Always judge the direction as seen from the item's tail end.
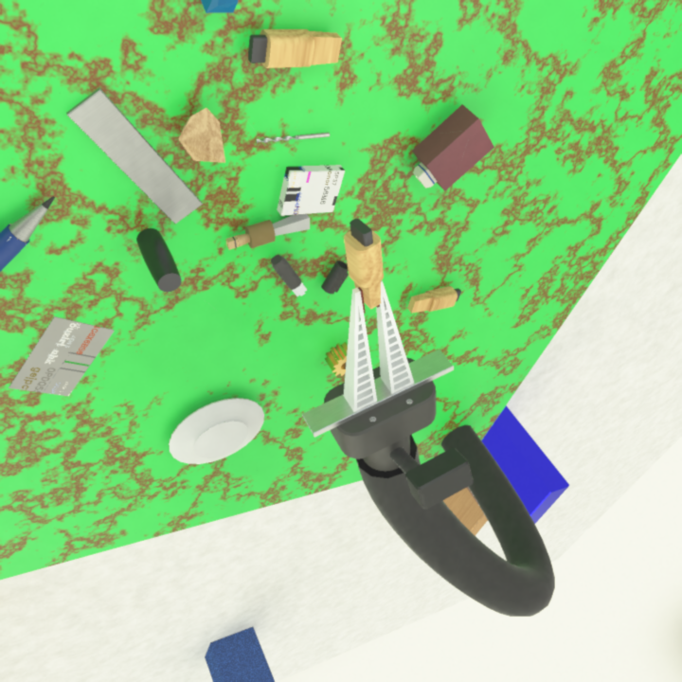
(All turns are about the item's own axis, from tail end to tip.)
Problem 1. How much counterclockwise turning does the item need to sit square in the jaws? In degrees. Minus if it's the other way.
8

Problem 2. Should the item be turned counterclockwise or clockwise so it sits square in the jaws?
Counterclockwise
